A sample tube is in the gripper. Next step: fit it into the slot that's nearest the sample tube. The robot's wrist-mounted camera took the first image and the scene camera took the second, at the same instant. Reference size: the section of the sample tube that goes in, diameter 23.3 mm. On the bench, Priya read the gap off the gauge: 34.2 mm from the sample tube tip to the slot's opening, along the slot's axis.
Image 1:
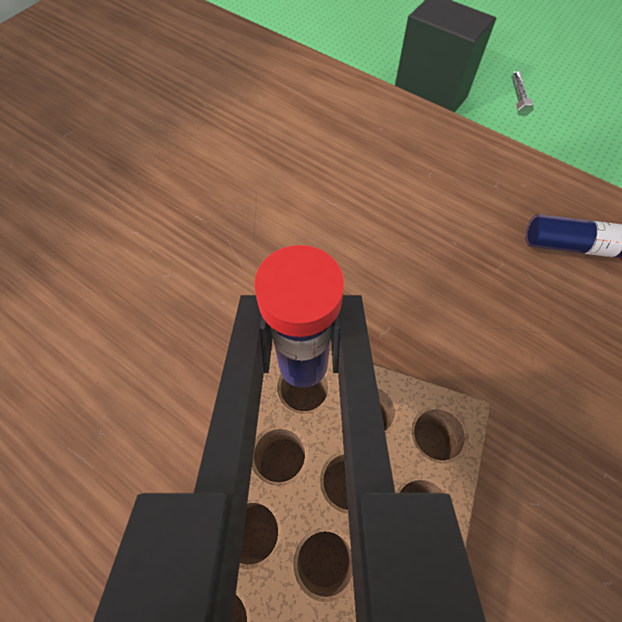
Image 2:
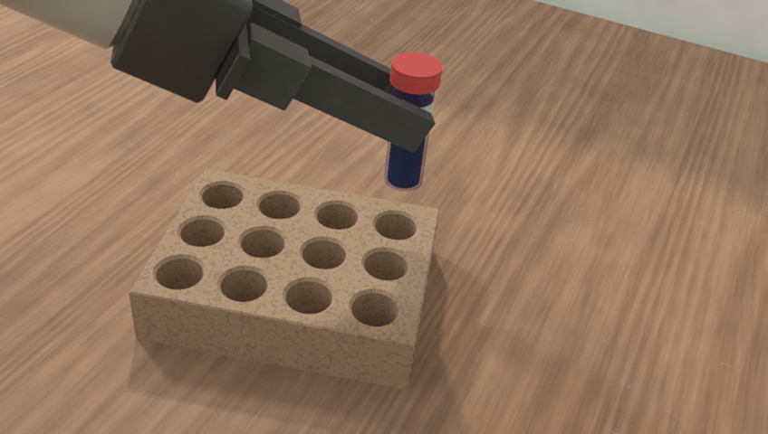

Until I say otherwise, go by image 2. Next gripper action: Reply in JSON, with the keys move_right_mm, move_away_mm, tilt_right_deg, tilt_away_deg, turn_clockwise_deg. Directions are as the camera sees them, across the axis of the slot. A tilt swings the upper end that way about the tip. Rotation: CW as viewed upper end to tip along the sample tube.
{"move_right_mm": -0.9, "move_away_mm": -0.2, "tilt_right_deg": 0, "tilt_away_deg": 0, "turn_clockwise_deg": 0}
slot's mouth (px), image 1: (304, 386)
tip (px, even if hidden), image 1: (303, 364)
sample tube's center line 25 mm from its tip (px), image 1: (302, 345)
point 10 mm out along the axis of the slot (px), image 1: (304, 381)
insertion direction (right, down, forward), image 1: [0.00, 0.44, 0.90]
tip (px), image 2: (403, 181)
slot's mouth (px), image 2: (396, 224)
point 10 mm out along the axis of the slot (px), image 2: (397, 212)
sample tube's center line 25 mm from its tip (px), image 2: (407, 146)
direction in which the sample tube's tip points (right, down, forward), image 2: [-0.08, 0.78, 0.62]
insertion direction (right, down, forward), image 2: [-0.09, 0.78, 0.62]
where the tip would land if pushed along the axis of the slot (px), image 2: (397, 224)
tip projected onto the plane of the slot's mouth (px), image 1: (304, 384)
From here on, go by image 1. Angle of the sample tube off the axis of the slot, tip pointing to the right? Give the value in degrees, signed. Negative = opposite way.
0
